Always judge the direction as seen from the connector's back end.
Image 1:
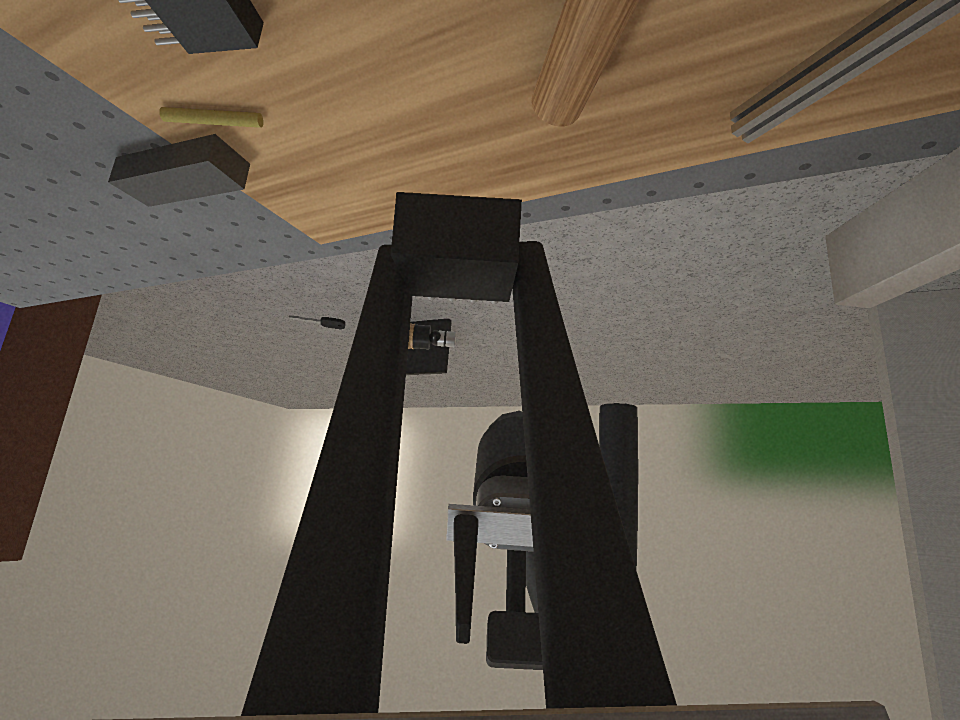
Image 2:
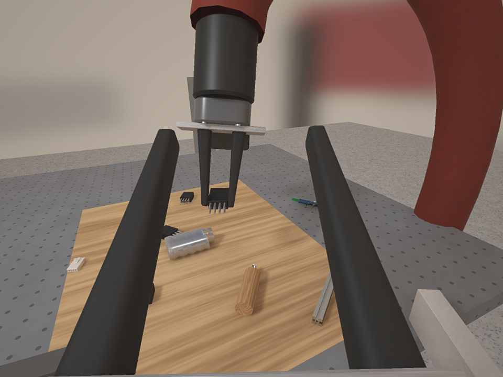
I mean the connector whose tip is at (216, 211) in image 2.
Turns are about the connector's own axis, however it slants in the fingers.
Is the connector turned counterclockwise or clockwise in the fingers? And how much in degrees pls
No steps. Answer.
5 degrees clockwise
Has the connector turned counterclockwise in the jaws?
no
